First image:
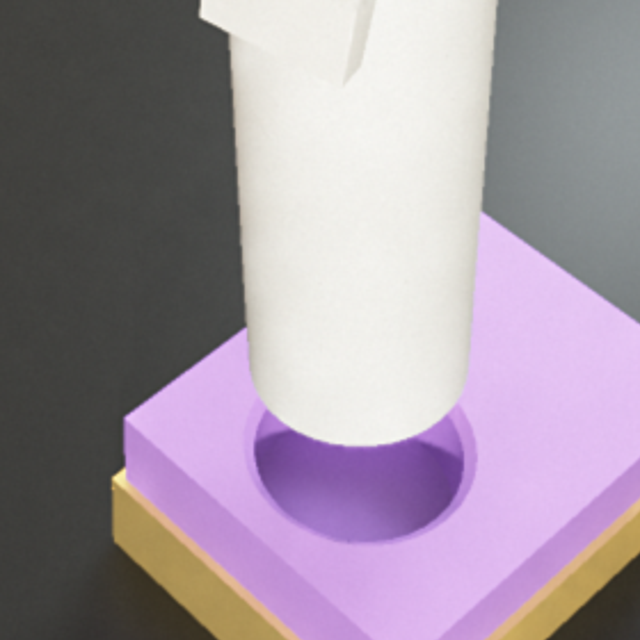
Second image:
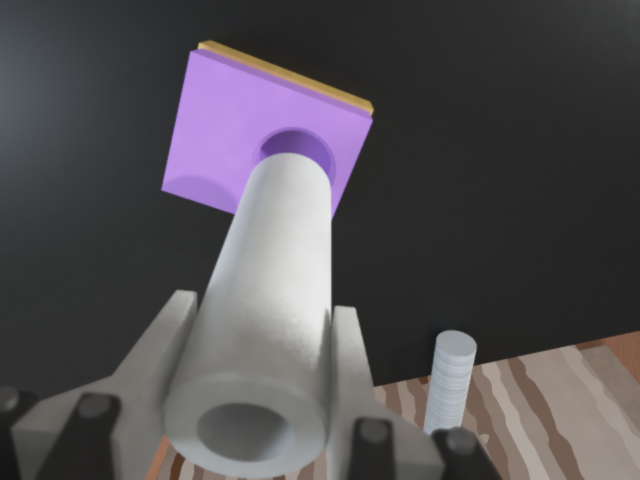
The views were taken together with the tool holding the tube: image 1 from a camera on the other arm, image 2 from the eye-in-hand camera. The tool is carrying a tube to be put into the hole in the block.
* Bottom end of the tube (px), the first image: (358, 358)
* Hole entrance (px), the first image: (359, 445)
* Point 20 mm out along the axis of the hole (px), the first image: (370, 377)
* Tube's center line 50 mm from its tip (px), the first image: (359, 140)
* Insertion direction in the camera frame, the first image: [0.02, 0.65, 0.76]
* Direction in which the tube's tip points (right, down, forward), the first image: [0.10, 0.68, 0.73]
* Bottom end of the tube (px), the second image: (289, 192)
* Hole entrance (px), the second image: (293, 169)
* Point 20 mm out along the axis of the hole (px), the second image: (290, 184)
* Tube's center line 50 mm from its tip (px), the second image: (277, 258)
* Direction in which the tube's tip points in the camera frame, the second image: [0.02, -0.54, 0.84]
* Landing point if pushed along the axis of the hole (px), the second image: (292, 175)
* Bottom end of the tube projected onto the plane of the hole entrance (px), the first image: (346, 438)

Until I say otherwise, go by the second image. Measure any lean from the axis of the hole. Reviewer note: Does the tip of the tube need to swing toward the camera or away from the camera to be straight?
The tip needs to swing 5° away from the camera.

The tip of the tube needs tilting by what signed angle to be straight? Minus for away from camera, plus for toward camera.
-5°

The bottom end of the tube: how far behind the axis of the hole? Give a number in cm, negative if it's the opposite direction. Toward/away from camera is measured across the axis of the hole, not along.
0.3

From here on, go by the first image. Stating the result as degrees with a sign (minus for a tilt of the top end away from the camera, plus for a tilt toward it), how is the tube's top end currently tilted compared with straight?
-2°
